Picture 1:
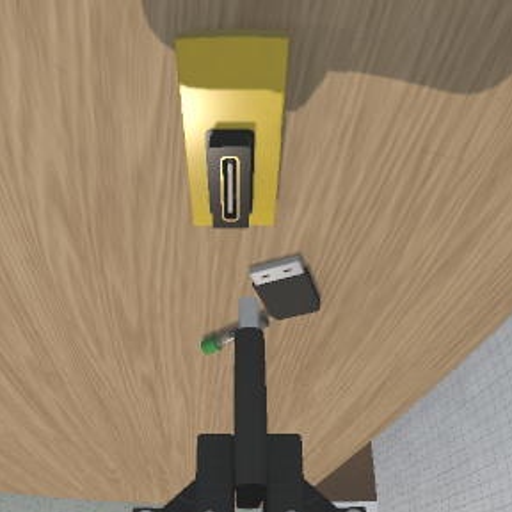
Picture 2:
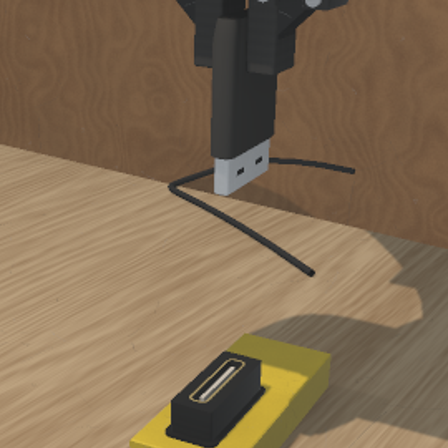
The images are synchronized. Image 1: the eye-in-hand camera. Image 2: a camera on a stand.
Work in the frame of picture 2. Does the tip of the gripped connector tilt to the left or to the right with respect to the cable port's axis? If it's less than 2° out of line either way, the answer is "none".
none
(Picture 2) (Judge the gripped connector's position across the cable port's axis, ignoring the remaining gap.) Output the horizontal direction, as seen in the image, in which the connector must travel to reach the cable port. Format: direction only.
left
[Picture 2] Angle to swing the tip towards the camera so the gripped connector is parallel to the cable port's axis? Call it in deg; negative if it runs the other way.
0
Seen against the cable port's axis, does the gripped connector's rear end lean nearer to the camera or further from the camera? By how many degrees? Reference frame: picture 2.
0°
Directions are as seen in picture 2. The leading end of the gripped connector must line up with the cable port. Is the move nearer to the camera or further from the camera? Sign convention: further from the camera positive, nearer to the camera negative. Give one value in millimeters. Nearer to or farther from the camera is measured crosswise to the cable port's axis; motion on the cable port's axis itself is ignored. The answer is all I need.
2
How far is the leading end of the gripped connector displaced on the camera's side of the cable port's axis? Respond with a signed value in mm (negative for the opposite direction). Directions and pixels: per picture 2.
2
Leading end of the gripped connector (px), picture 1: (247, 330)
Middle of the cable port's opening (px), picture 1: (230, 190)
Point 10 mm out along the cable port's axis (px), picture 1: (229, 203)
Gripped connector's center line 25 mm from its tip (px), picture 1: (248, 404)
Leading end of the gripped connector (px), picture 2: (241, 181)
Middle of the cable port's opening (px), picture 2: (218, 380)
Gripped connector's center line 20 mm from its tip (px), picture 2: (244, 119)
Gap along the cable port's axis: 76 mm
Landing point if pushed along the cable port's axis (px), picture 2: (233, 383)
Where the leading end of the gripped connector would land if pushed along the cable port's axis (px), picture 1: (245, 190)
